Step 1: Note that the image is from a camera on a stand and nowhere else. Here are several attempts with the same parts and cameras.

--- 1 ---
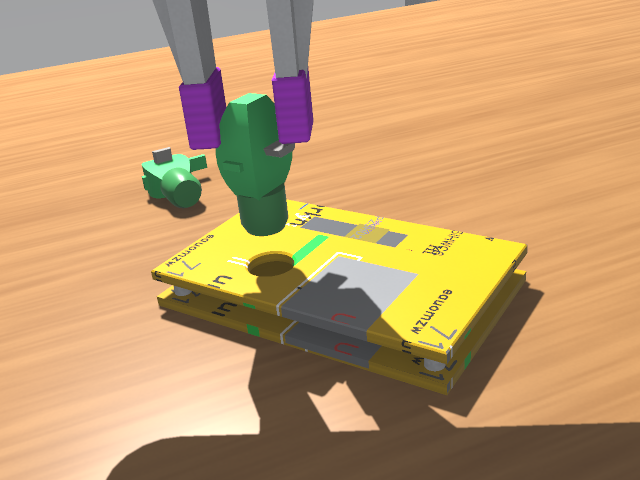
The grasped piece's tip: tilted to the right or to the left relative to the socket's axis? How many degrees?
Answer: 0°
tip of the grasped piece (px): (265, 227)
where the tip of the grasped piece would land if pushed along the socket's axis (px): (270, 263)

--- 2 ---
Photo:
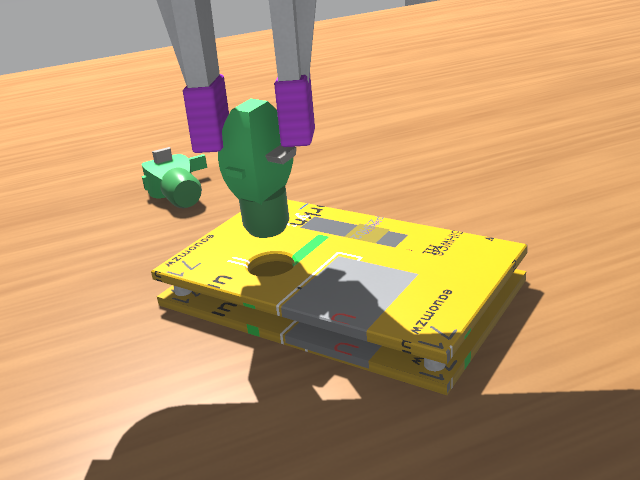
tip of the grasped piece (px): (267, 228)
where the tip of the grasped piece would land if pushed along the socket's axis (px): (271, 257)

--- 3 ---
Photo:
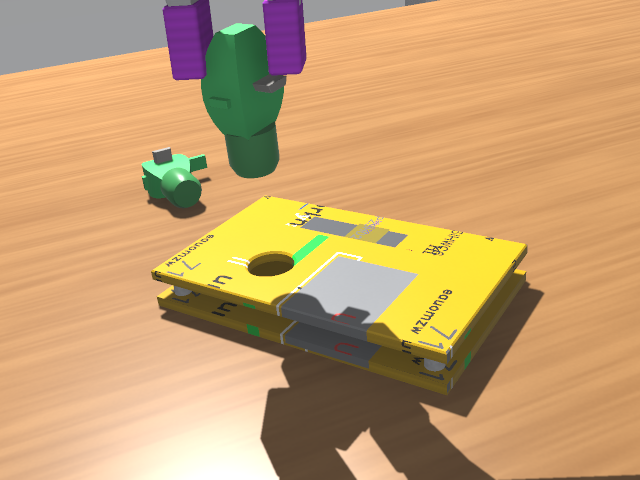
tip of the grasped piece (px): (255, 169)
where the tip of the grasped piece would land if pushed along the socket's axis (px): (269, 268)
